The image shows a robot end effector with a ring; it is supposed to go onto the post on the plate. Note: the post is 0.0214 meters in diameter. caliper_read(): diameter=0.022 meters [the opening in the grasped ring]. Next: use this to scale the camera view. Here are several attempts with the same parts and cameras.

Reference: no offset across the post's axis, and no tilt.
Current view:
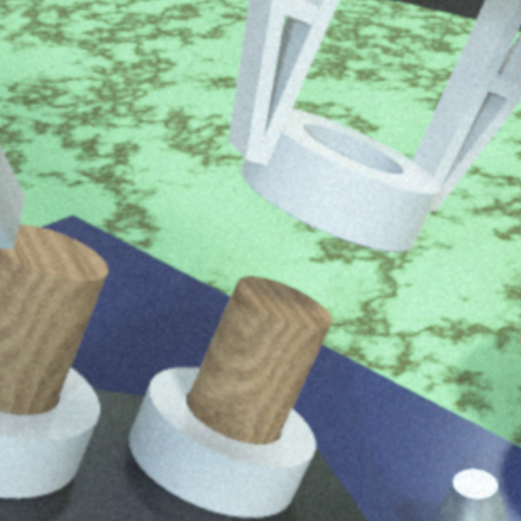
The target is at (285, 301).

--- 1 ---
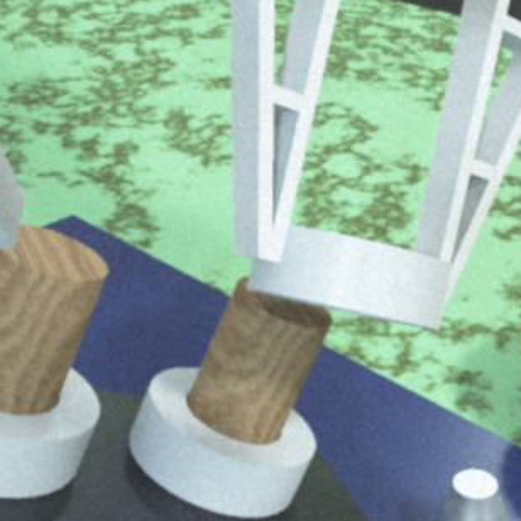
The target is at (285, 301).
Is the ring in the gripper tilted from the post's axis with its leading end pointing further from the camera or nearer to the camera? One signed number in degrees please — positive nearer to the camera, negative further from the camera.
20
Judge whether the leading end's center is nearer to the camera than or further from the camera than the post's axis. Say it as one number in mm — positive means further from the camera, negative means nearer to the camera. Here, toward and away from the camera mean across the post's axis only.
-13.6
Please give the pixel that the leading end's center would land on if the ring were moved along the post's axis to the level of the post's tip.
(326, 345)

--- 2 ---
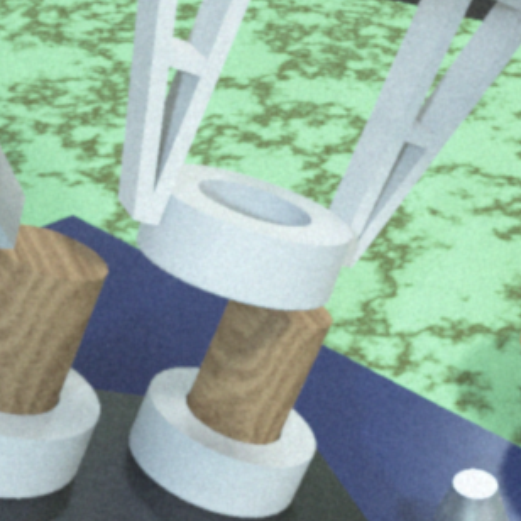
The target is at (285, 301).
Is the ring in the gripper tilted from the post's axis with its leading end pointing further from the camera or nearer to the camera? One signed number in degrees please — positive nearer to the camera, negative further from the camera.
1
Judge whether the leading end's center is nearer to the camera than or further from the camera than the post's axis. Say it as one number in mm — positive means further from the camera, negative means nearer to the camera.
-19.0
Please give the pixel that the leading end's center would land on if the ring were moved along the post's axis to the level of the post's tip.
(217, 308)

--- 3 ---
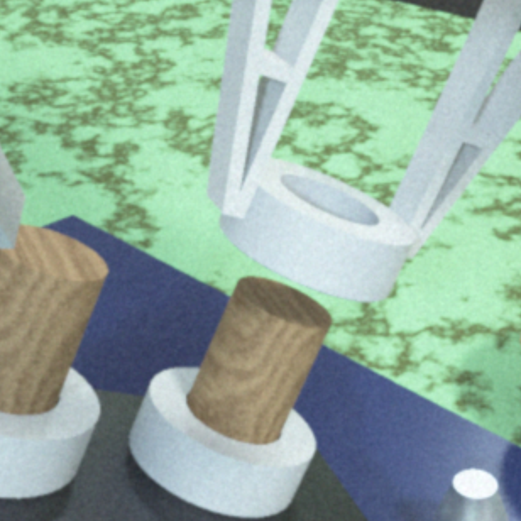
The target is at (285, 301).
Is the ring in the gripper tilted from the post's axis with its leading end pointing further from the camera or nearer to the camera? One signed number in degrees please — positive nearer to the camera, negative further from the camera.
0
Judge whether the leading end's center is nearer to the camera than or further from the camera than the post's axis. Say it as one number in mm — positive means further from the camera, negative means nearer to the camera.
0.3
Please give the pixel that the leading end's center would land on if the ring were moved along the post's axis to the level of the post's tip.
(284, 300)

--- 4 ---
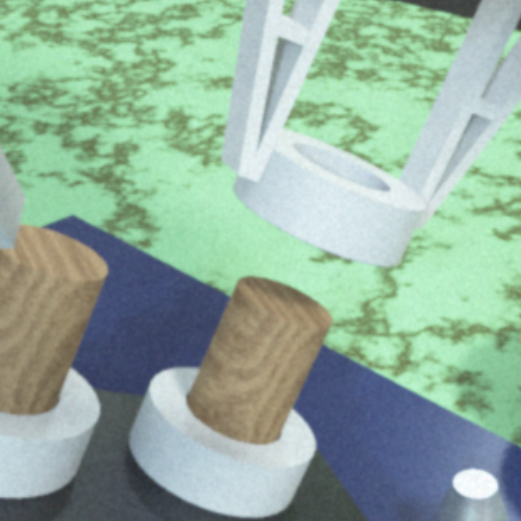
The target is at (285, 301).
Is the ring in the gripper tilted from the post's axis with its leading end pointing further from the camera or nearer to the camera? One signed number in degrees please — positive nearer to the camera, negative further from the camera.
2
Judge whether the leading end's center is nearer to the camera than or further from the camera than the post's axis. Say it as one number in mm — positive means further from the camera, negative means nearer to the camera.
5.6
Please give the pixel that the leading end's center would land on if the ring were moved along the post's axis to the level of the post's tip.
(285, 292)

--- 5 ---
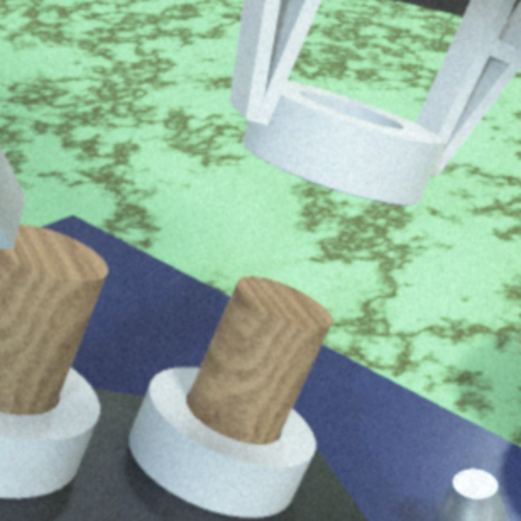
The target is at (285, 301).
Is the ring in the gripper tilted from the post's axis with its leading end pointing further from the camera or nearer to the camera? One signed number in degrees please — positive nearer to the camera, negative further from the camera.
3
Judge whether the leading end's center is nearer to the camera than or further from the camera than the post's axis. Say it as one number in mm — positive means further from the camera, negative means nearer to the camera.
3.1
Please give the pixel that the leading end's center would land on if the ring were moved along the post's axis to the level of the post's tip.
(277, 292)
